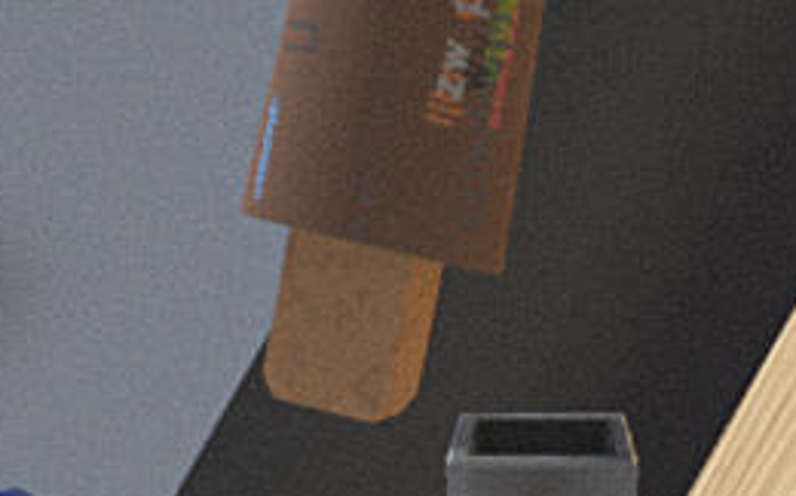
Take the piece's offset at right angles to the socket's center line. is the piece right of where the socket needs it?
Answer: no

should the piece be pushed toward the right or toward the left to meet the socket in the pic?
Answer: toward the right

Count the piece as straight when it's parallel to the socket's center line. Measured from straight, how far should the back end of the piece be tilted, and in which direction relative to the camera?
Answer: 6°, toward the camera

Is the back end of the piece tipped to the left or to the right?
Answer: right

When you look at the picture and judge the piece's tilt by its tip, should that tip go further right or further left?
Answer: The tip should go further right.

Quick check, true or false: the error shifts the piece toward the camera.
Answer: False
